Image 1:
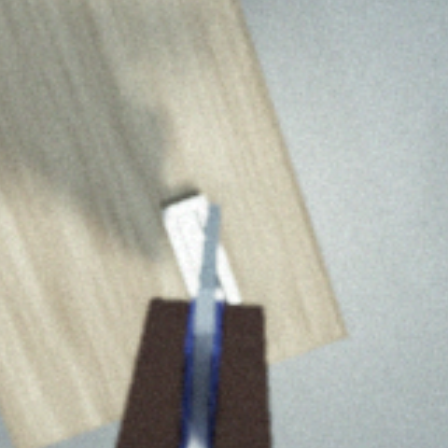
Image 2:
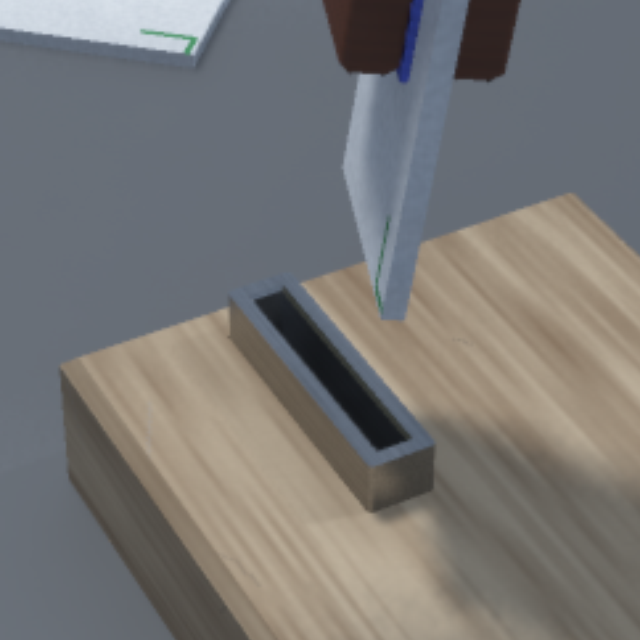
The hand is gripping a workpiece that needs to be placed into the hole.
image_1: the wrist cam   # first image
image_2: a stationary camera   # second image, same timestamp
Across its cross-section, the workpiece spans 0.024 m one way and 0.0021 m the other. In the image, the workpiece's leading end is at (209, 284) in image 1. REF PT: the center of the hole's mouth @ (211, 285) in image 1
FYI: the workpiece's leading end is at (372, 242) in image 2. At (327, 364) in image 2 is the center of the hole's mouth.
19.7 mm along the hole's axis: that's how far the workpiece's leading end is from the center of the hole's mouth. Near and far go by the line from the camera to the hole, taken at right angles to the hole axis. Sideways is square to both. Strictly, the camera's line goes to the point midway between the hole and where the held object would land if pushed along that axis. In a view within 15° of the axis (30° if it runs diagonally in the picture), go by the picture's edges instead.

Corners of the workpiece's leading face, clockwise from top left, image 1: (206, 202), (221, 203), (212, 362), (197, 361)
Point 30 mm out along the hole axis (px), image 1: (239, 358)
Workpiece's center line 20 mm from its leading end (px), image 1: (204, 345)
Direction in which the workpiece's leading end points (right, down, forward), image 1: [0.07, -0.21, 0.97]
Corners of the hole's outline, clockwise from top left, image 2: (253, 296), (281, 287), (407, 437), (378, 448)
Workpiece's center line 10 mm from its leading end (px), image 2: (389, 147)
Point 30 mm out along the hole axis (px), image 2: (328, 106)
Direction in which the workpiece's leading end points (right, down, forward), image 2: [-0.10, 0.83, 0.54]
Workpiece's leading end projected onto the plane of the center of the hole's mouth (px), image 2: (369, 408)
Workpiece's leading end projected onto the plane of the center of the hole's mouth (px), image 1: (194, 244)
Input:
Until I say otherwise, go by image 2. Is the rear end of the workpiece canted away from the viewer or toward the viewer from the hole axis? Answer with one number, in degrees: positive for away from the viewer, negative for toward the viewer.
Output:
5
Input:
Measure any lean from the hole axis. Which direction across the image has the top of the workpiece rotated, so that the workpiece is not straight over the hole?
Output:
Right
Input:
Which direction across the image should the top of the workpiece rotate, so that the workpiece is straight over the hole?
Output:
Left
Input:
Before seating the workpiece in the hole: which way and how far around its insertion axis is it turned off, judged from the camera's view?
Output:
clockwise 21°
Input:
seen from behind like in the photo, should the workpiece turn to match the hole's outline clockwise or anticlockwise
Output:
anticlockwise
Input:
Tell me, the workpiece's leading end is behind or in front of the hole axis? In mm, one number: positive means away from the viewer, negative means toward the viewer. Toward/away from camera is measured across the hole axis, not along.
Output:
-6.2
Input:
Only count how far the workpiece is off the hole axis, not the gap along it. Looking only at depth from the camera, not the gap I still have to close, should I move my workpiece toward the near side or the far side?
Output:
Toward the far side.
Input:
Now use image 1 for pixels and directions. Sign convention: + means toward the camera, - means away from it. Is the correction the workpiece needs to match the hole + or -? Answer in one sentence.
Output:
The correction is -.
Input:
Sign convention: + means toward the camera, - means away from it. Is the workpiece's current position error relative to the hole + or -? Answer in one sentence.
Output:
The error is +.
